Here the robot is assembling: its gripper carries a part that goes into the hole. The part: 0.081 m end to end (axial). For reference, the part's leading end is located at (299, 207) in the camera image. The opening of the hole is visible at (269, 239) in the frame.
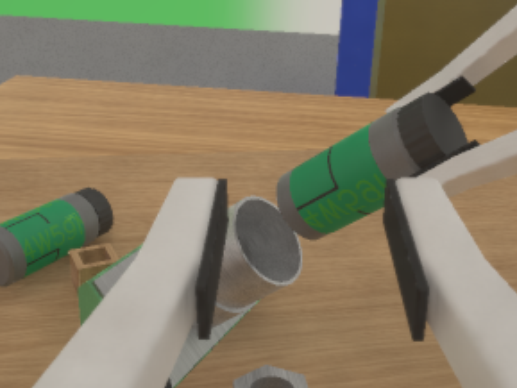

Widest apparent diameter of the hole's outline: 90 px
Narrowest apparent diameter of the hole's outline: 54 px
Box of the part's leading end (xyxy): [276, 178, 321, 237]
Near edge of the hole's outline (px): (244, 254)
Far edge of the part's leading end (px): (315, 198)
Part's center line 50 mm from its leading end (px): (384, 161)
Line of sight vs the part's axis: 55 degrees
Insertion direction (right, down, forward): [-0.71, 0.45, 0.55]
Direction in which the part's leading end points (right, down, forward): [-0.70, 0.41, 0.58]
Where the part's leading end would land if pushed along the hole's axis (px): (266, 226)

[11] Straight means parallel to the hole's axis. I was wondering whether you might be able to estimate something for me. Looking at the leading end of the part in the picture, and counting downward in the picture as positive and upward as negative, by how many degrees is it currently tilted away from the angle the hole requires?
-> -2°

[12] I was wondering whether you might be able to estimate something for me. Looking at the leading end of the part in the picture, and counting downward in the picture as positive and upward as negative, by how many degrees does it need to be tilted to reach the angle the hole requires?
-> +2°

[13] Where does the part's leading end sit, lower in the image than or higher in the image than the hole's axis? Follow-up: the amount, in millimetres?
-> Higher, 5.9 mm

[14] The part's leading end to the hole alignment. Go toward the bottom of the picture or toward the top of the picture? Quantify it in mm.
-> Down, 5.9 mm

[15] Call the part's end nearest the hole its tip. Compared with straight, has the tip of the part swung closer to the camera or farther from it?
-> farther

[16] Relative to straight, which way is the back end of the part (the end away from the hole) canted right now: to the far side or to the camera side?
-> Camera side
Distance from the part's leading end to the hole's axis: 6.9 mm
